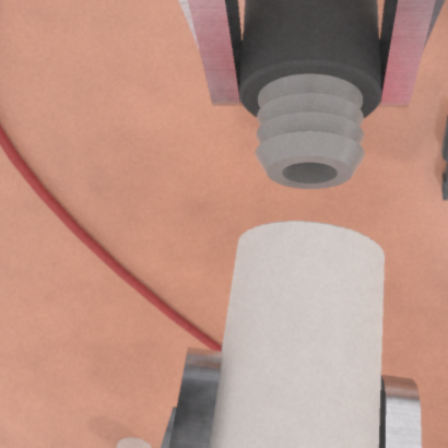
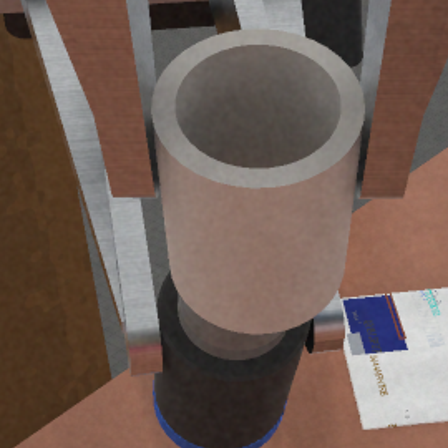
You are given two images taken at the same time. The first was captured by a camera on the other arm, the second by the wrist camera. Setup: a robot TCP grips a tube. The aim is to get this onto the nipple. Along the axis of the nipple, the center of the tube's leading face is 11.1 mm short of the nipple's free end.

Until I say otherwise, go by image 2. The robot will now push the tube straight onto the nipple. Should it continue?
Not yet. Tilt the tube's rear end 6 degrees right and 3 degrees towards the camera, pivoting on its leading end. Move the tube 0.002 m left and 0.005 m away from the camera. Then push it straight on.
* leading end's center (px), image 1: [310, 250]
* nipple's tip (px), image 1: [309, 173]
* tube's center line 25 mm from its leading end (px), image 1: [295, 419]
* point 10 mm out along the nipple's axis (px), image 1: [309, 233]
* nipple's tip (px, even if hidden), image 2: [241, 266]
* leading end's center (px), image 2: [257, 258]
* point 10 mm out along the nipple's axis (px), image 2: [248, 230]
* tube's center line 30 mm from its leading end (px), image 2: [258, 105]
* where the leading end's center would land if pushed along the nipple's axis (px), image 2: [249, 297]
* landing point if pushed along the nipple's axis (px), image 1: [311, 185]
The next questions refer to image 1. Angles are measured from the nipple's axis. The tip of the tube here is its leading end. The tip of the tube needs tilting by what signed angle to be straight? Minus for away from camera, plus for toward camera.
+5°
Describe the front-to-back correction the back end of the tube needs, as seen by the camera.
Leaning away from the camera
